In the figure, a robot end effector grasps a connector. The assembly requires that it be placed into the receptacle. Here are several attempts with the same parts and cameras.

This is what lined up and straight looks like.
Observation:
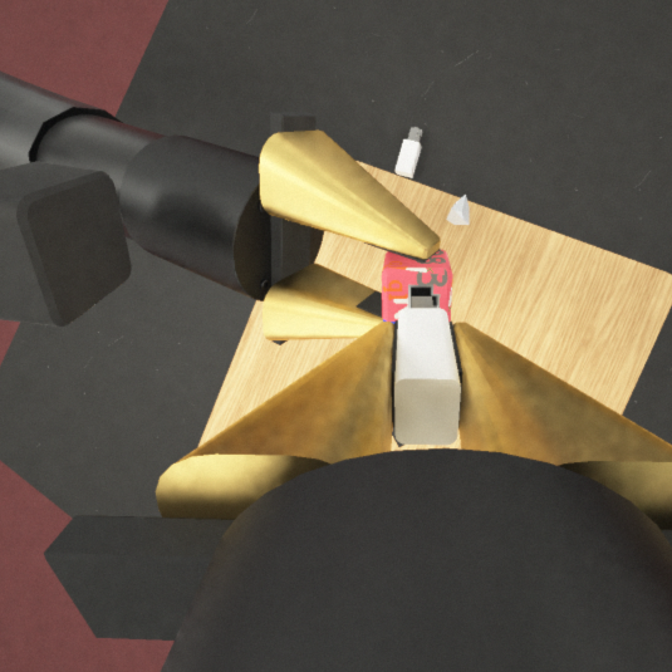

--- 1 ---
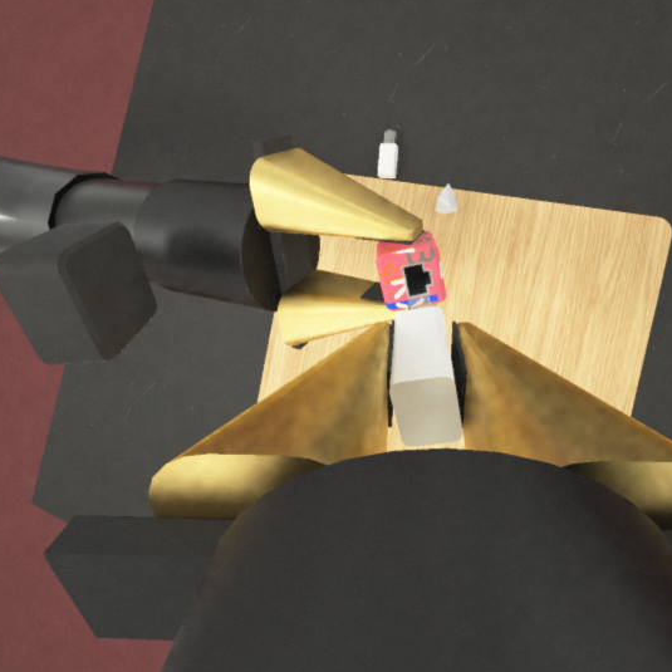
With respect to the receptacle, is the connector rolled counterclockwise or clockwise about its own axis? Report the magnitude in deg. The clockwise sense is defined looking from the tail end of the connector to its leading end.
1° clockwise
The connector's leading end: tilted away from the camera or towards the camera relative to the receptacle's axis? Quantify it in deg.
0°
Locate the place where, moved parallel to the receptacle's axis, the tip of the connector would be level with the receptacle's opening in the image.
(416, 285)

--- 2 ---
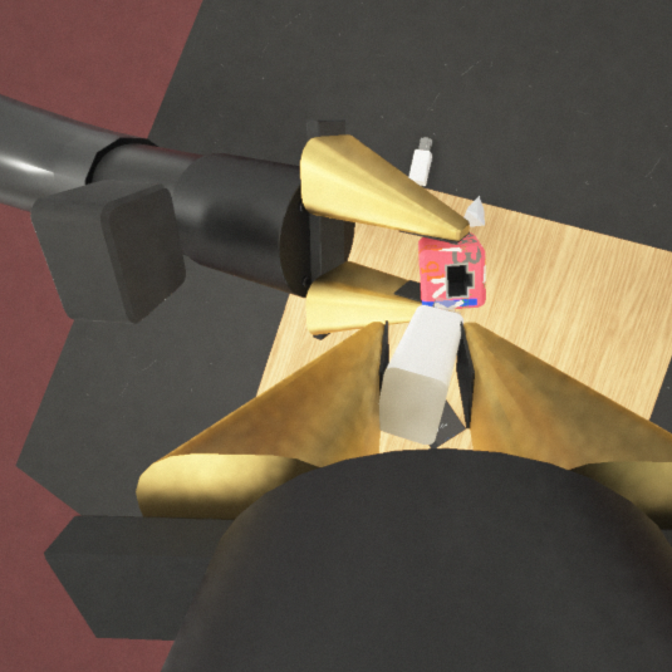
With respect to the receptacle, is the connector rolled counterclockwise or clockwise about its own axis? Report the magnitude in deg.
15° clockwise
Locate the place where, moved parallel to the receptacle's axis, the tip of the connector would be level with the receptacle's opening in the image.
(439, 292)
